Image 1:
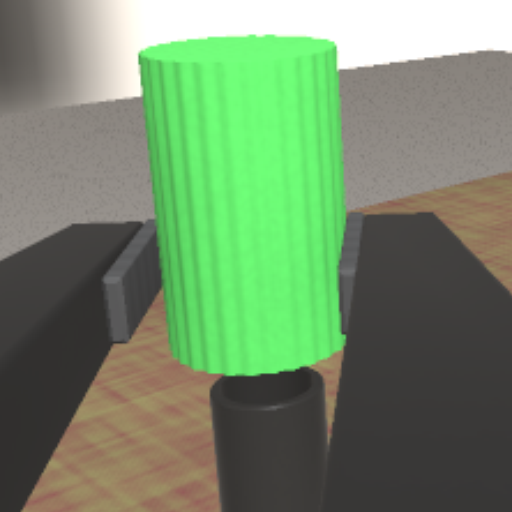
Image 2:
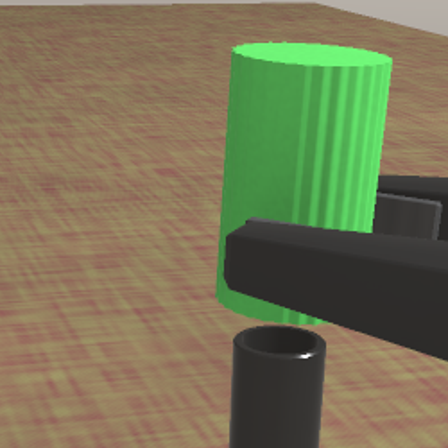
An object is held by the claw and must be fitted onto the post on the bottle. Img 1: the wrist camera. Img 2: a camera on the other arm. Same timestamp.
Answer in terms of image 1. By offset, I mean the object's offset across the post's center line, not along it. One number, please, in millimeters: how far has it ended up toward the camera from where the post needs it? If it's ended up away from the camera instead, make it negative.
+0.8 mm
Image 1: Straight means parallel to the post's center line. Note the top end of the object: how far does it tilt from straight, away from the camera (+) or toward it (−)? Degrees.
-2°
